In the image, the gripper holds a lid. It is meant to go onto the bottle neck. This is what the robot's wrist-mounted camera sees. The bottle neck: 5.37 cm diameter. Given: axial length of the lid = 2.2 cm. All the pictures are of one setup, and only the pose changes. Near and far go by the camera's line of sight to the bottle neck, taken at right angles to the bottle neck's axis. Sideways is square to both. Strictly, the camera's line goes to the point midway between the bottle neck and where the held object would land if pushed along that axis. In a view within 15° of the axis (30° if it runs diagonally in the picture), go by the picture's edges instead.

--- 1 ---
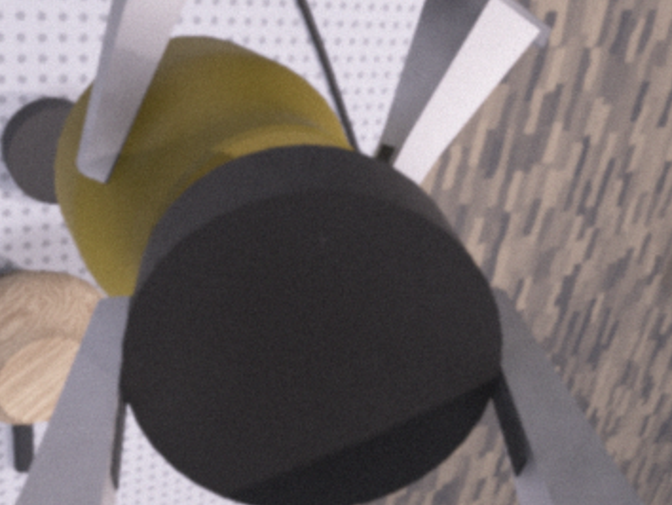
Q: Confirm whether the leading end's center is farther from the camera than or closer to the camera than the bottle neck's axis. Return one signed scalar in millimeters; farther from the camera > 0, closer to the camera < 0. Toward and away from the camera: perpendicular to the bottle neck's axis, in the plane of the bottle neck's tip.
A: -2.5

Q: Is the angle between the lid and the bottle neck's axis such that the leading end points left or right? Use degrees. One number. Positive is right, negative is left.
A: +16

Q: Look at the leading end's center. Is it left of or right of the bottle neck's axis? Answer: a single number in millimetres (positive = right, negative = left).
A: -2.6

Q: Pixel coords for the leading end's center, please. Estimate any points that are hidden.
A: [300, 300]

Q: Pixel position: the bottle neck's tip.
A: [273, 253]

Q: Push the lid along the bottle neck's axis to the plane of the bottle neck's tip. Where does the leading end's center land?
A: [257, 255]

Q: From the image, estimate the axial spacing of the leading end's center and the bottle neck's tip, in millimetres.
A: 20.1 mm

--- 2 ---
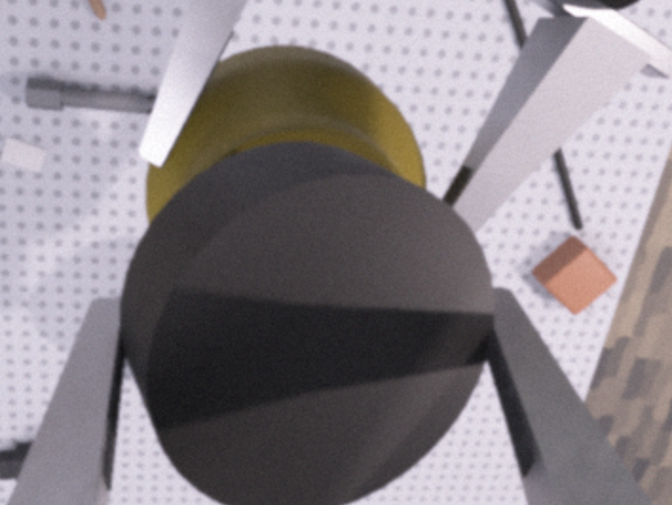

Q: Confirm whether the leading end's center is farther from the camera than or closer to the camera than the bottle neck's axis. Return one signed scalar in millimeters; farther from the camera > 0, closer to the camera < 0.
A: -0.8

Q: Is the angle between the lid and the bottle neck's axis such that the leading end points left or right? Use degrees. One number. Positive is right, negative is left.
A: -18

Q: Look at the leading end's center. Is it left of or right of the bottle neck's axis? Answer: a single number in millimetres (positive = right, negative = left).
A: -4.5

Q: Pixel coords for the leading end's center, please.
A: [282, 301]

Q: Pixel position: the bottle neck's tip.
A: [296, 251]

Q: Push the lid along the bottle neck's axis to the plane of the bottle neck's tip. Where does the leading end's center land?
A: [275, 251]

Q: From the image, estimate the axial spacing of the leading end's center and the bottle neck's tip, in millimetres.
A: 23.6 mm

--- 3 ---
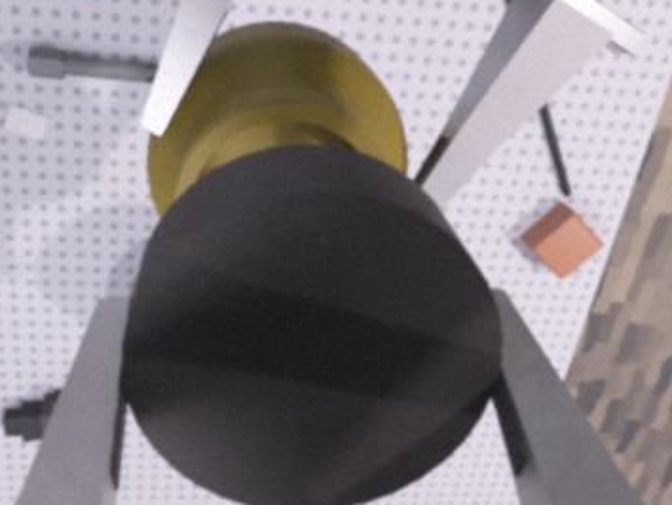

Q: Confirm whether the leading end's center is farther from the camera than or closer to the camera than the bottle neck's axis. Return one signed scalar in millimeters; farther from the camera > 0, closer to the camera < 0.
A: 0.0

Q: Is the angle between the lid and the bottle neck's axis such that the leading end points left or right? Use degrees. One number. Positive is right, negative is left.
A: 0

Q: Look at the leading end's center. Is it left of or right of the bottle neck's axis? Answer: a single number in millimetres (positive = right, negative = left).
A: 0.0

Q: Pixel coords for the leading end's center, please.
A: [300, 300]

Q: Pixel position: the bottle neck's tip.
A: [285, 213]

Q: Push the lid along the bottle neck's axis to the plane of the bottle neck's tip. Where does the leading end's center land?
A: [285, 213]

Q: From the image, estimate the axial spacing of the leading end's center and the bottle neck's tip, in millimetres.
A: 41.0 mm

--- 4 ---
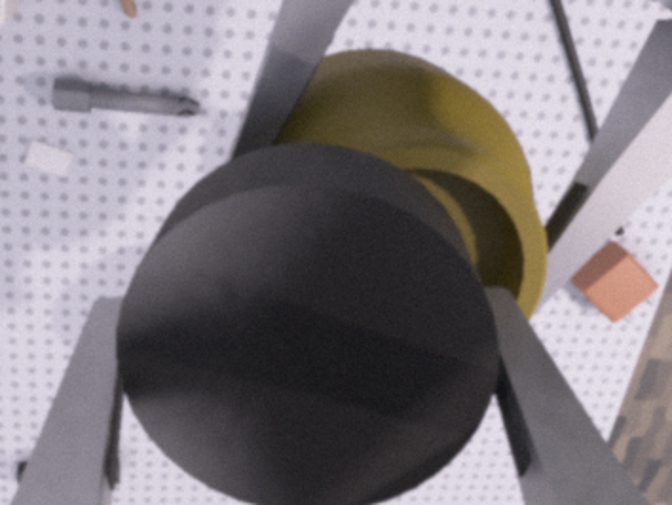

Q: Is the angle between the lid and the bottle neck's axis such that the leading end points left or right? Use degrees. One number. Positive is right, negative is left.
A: +7

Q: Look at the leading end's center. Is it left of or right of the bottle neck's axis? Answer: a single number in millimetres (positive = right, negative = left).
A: -18.7

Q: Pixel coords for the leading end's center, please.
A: [307, 300]

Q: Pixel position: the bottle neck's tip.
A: [408, 280]

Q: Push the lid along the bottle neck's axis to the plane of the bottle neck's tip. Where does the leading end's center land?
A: [304, 286]

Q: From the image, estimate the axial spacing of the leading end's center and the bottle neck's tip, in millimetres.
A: 5.7 mm

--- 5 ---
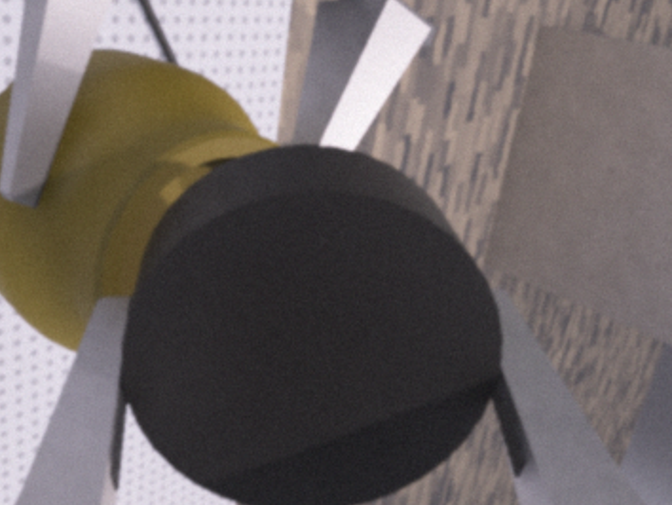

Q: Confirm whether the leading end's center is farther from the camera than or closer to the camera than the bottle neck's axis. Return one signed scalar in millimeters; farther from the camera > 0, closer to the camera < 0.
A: +2.2

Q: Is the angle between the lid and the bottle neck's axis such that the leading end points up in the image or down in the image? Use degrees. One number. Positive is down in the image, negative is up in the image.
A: -22

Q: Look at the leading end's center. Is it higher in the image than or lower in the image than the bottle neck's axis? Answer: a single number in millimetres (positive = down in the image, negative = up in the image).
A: -2.0

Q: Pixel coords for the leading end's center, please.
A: [300, 300]

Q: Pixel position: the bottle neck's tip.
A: [219, 263]

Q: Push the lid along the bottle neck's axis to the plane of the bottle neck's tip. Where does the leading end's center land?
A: [232, 259]

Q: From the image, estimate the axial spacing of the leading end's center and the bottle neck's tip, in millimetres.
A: 21.8 mm
